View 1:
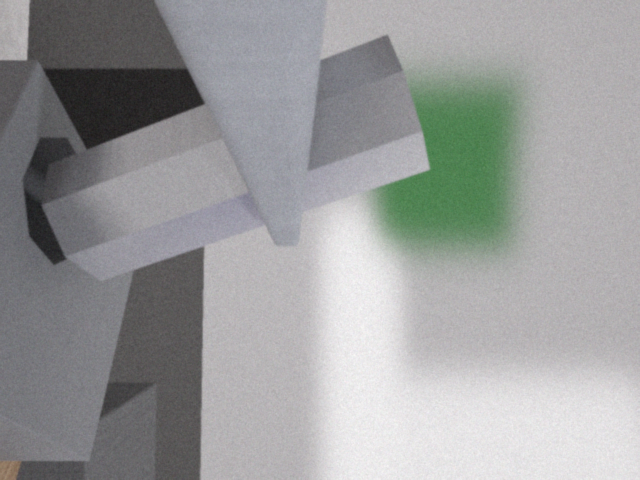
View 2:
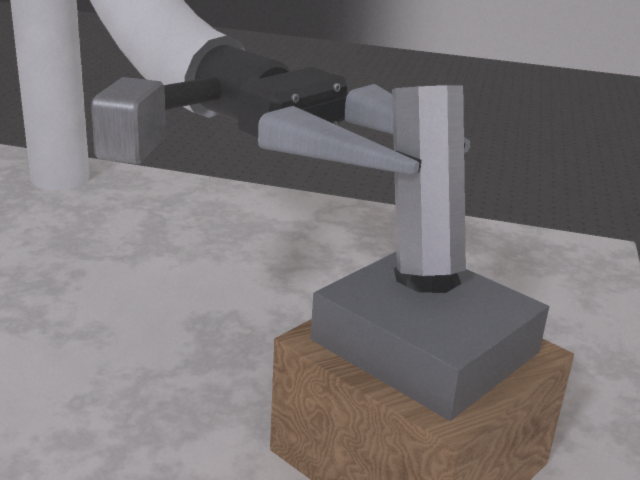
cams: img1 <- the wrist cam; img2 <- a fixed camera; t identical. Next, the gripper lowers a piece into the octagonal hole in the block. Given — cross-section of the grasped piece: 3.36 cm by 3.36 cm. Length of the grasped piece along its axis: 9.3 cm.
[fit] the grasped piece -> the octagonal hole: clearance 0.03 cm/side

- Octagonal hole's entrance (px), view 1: [60, 199]
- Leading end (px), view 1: [88, 219]
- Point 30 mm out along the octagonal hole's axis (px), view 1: [167, 199]
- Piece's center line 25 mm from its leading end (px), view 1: [167, 190]
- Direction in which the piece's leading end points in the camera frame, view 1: [-0.94, 0.31, 0.15]
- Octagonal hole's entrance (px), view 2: [427, 276]
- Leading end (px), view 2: [430, 269]
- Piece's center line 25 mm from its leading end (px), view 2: [429, 221]
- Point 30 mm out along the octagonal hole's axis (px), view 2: [434, 225]
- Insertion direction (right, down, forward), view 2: [-0.06, 0.89, 0.46]
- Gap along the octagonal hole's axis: 7 mm
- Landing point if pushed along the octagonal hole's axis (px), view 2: [429, 281]
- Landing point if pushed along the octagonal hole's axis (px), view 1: [63, 219]
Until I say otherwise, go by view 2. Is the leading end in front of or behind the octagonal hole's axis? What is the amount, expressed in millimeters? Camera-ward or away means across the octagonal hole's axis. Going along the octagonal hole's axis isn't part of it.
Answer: 5 mm in front
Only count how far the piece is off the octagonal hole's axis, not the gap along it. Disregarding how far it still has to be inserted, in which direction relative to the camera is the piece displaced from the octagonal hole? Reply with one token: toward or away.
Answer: toward
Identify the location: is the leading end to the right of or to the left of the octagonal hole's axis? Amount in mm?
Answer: 2 mm right
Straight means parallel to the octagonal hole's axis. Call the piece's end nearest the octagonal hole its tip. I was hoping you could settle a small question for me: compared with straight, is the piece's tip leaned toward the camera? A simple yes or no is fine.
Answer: Yes
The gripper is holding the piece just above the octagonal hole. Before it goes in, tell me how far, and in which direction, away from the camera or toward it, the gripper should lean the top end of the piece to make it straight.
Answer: 18 degrees, toward the camera
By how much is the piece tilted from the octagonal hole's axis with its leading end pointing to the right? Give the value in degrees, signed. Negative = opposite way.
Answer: 9
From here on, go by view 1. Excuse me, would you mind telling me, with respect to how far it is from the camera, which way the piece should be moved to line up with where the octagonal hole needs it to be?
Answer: Nearer the camera
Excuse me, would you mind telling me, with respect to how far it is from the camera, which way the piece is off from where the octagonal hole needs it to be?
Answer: Too far from the camera
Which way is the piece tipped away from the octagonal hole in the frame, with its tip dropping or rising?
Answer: dropping
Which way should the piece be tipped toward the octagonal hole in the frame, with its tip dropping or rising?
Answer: rising
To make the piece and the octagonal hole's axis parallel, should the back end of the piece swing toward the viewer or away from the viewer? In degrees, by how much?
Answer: 8 deg away
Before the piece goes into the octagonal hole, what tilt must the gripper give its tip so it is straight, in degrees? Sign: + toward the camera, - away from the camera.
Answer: +8°
